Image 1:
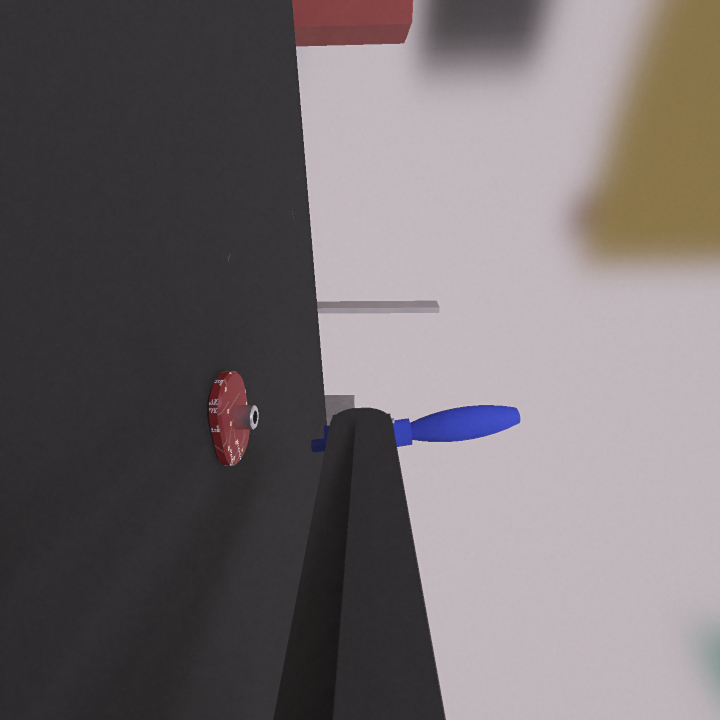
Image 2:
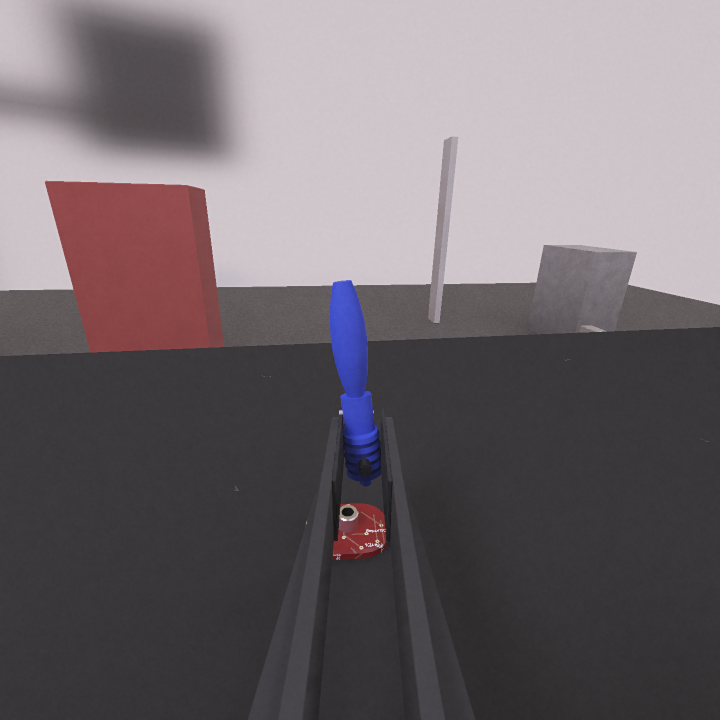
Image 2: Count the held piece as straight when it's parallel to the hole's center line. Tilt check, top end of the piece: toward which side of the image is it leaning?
Left
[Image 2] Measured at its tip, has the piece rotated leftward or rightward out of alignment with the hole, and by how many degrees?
Rightward, 7.2°
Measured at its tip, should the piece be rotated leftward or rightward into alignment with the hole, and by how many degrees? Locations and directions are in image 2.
Leftward, 7.2°
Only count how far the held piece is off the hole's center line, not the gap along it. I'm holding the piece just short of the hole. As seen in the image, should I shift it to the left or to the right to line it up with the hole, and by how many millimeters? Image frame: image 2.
To the left, 6.3 mm
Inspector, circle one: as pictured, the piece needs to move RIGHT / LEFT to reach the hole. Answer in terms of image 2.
Left
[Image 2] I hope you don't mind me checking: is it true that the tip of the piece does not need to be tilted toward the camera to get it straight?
Yes
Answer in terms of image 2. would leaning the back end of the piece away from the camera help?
no
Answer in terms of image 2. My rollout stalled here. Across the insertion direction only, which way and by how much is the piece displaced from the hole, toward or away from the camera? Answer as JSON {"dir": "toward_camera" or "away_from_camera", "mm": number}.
{"dir": "toward_camera", "mm": 7.4}
